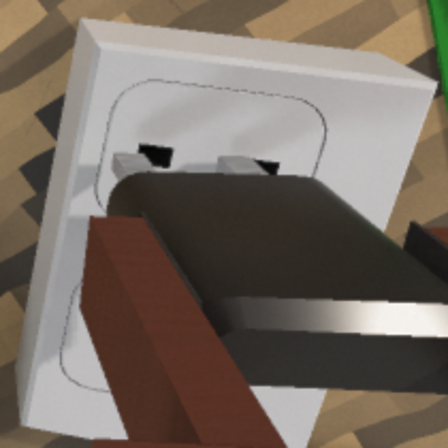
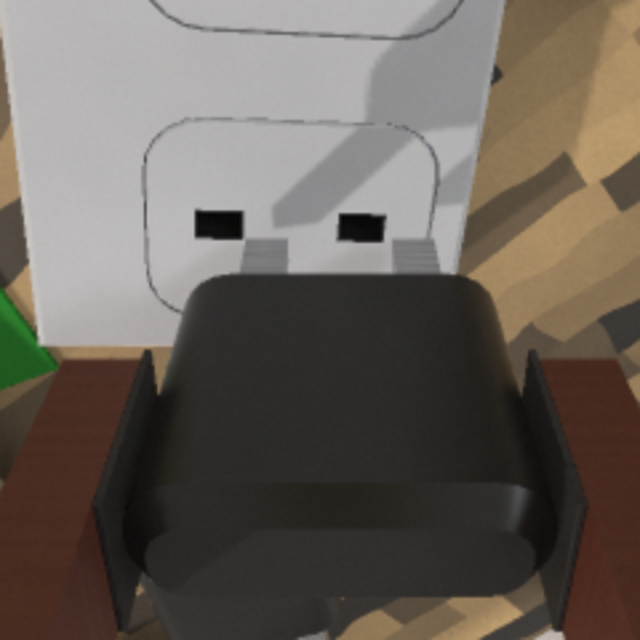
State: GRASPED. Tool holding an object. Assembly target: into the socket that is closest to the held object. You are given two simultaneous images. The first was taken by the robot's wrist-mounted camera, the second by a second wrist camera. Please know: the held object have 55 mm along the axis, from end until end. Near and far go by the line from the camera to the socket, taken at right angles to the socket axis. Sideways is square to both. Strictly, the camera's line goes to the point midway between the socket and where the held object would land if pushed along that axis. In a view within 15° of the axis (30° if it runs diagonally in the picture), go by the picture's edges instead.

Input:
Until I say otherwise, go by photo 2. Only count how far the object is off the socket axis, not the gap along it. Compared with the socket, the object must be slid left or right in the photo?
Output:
Left
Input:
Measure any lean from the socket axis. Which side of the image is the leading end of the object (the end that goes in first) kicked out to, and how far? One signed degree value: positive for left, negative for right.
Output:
-5°
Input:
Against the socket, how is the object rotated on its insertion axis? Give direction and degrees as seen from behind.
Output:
Anticlockwise 5°
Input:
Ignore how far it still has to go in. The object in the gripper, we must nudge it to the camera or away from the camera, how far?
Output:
To the camera, 2.6 mm.
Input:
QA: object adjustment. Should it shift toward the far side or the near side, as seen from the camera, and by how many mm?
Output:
Near side, 2.6 mm
